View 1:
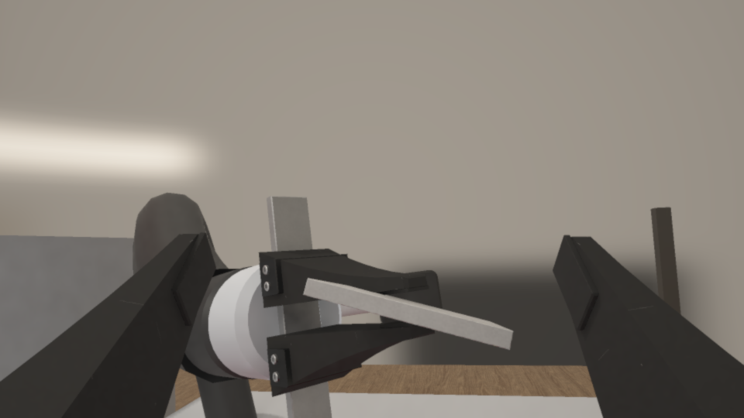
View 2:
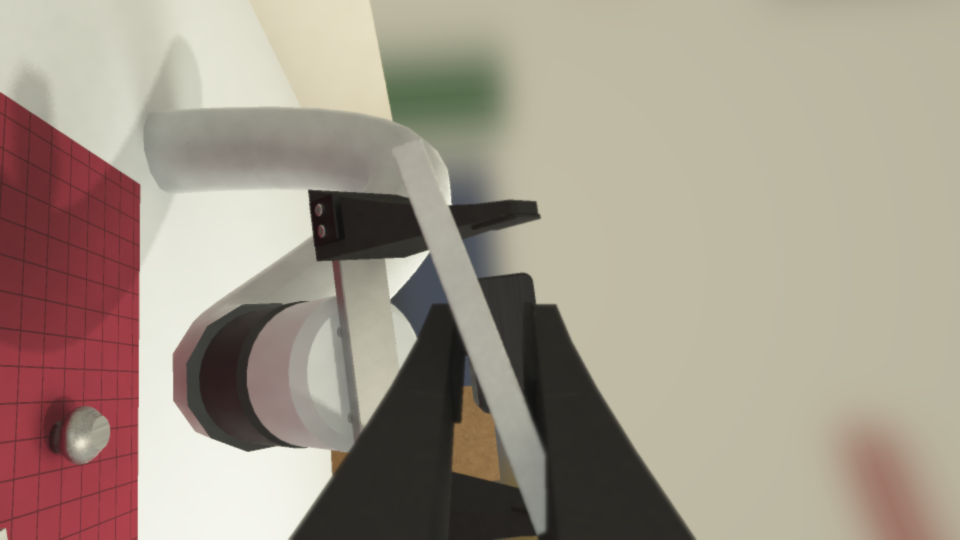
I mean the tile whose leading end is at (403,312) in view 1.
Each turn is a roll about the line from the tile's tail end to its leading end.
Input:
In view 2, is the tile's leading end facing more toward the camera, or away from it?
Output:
away
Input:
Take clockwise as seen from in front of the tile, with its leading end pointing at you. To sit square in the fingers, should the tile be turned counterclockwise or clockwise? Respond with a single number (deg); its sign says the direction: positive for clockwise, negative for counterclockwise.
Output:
-22
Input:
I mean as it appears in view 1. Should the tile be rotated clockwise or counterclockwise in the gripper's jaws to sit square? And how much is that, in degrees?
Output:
22° counterclockwise
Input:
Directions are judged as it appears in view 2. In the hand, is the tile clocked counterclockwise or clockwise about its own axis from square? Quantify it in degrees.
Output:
22° counterclockwise
